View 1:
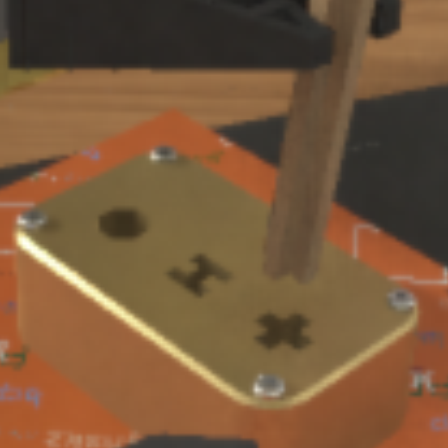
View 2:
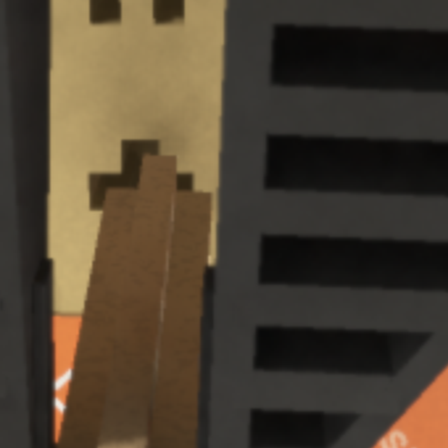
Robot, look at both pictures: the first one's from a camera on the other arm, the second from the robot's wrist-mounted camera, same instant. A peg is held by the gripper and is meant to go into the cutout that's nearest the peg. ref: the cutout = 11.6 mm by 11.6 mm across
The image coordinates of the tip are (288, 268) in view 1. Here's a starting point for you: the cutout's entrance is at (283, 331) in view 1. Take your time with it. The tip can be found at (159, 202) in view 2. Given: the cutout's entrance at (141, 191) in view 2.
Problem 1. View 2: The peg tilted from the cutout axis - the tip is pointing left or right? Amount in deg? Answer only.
Left, 1°
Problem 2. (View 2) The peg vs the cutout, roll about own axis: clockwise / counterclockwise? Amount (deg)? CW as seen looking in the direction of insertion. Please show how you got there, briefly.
Across its tip, its midline runs from (115, 201) to (204, 204)
Matched to the cutout, that would run from (115, 202) to (204, 202)
So it's rolled about 2° clockwise
Final answer: Clockwise, 2°
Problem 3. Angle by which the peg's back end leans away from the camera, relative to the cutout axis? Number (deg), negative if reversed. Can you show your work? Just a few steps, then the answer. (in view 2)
Tip at (159, 202)
30 mm back along its center line: (142, 339)
If it were straight, that would be at (141, 301)
The difference has a component of 37.6 px farther from the camera
At about 10.81 px/mm, that's 37.6 / 10.81 = 3.5 mm
Its back end leans asin(3.5 / 30) = 7° that way, so its tip points closer to the camera
Final answer: 7
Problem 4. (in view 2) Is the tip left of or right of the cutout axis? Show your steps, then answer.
Tip at (159, 202), cutout at (141, 191)
Gap along the axis ≈ 12.1 mm
Pushed straight in, it lands at (165, 171)
Its miss has a component of 20.0 px right
Scale that way ≈ 9.08 px/mm
Offset = 20.0 / 9.08 = 2.2 mm
Final answer: Right
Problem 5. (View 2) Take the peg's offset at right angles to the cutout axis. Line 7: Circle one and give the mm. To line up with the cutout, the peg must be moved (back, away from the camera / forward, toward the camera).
Back, away from the camera, 2.8 mm
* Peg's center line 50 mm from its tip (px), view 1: (332, 47)
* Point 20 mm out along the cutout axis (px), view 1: (290, 245)
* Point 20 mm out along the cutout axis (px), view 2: (128, 248)
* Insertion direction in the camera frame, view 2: [0.03, -0.49, 0.87]
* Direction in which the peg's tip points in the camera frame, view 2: [0.03, -0.59, 0.80]
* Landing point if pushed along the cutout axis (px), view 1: (285, 318)
